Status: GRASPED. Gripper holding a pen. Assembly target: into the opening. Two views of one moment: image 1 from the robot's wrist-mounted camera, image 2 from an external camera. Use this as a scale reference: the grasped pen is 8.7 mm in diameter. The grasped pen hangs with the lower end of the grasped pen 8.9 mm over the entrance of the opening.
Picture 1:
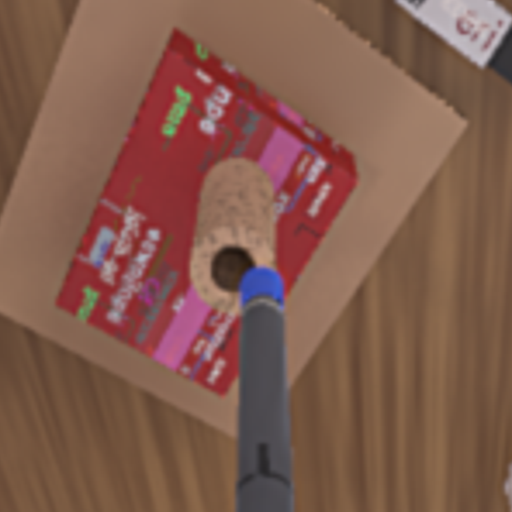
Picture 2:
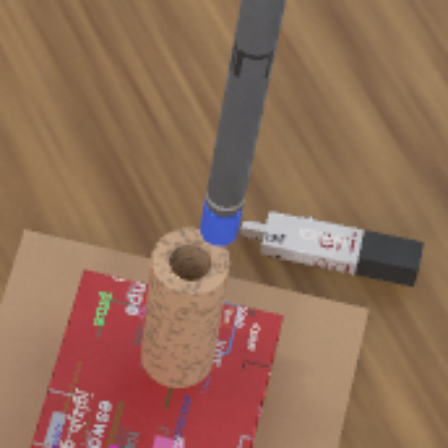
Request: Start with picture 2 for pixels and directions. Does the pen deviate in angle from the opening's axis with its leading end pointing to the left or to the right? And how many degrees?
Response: Left, 1°

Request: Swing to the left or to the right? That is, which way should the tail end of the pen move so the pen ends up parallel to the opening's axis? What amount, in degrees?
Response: Left, 1°

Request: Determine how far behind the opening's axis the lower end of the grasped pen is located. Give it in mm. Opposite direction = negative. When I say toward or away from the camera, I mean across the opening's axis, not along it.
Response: 3.2
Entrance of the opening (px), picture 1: [233, 271]
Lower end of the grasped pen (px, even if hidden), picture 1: [261, 286]
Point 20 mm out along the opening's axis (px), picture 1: [230, 312]
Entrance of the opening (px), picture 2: [190, 260]
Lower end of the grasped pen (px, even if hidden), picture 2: [218, 232]
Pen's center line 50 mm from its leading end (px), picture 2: [242, 106]
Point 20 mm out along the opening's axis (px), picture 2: [197, 213]
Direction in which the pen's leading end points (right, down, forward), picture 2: [-0.02, 0.47, 0.88]
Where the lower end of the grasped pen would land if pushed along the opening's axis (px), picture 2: [215, 252]
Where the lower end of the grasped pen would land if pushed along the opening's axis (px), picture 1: [262, 269]

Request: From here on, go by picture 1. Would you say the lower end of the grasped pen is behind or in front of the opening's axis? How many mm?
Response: In front, 0.9 mm

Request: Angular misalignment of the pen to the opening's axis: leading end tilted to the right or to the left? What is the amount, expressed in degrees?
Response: Left, 1°
